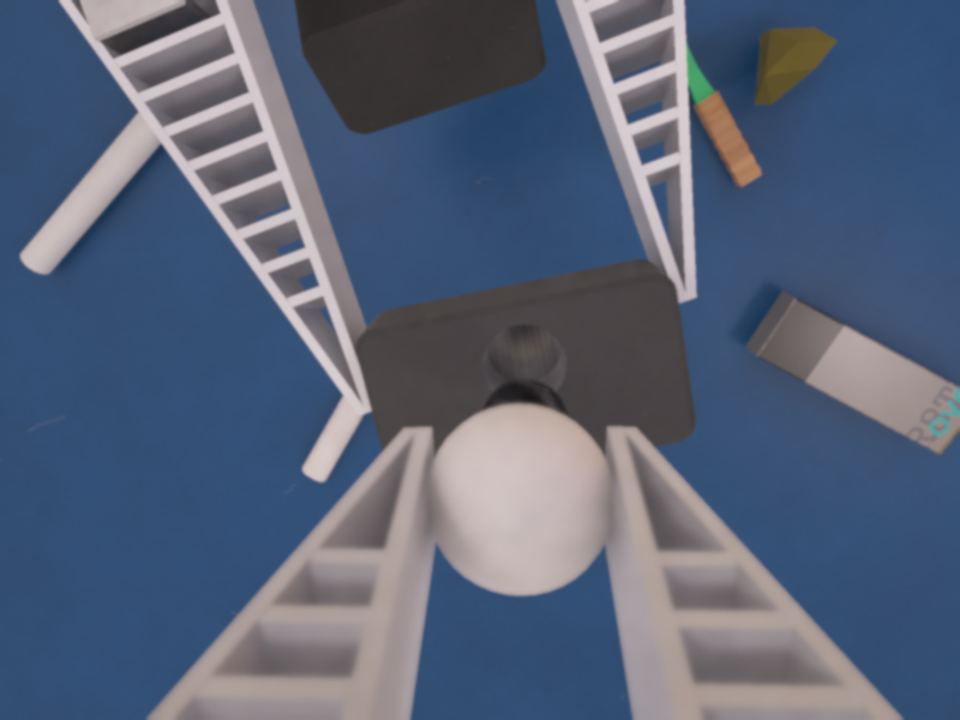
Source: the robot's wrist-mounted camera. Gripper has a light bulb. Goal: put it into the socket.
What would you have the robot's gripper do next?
Shift the light bulb 3.1 mm towards the camera. Then guide it straight in.
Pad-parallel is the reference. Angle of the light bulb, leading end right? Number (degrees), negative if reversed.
+2
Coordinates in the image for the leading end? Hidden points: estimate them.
(524, 418)
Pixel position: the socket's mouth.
(524, 365)
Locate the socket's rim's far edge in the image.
(525, 404)
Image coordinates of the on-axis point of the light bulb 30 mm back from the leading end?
(518, 521)
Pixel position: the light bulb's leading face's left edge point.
(483, 418)
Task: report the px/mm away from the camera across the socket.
6.1
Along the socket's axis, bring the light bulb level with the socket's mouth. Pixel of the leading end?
(523, 384)
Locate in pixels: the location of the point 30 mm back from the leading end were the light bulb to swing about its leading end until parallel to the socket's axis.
(527, 525)
